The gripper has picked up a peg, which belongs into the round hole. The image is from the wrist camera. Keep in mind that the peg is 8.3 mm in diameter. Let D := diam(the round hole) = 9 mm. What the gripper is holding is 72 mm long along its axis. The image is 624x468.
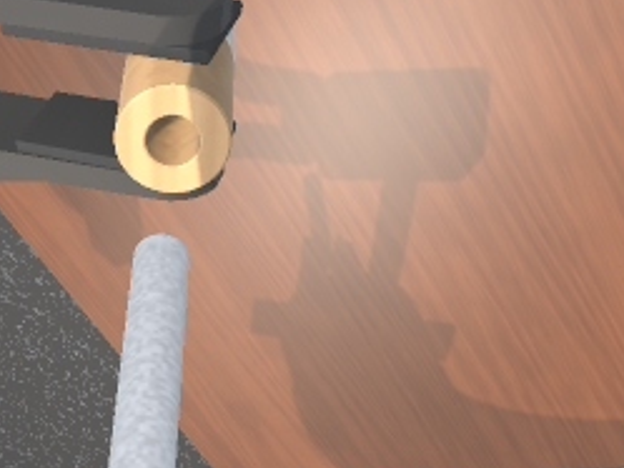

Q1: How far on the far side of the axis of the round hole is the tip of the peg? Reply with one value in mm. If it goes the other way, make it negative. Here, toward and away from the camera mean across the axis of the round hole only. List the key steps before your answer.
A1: Tip at (161, 252), round hole at (172, 142)
Gap along the axis ≈ 24.1 mm
Pushed straight in, it lands at (170, 164)
Its miss has a component of 22.0 px away from the camera
Scale that way ≈ 5.57 px/mm
Offset = 22.0 / 5.57 = 3.9 mm
Final answer: 3.9
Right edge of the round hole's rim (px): (200, 144)
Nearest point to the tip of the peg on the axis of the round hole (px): (164, 230)
